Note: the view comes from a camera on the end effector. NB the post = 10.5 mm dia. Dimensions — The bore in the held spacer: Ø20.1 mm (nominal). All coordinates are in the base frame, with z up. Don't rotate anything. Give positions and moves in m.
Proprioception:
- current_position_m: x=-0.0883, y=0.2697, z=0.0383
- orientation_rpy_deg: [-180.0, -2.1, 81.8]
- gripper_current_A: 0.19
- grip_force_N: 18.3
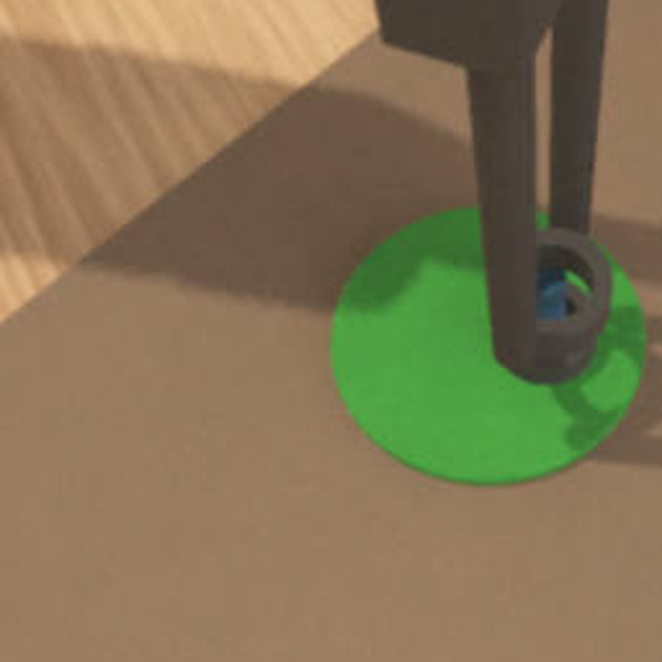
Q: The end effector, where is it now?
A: x=-0.0883, y=0.2697, z=0.0383
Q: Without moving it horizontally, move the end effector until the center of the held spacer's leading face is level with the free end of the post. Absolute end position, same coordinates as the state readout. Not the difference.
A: x=-0.0883, y=0.2697, z=0.0356
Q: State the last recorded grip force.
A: 18.3 N
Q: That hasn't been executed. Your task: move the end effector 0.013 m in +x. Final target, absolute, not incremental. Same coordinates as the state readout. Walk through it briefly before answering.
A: Now at x=-0.0883, y=0.2697, z=0.0383
Move by x=0.0130, y=0.0000, z=0.0000
x: -0.0883 + 0.0130 = -0.0753
y: 0.2697 + 0.0000 = 0.2697
z: 0.0383 + 0.0000 = 0.0383
So: x=-0.0753, y=0.2697, z=0.0383
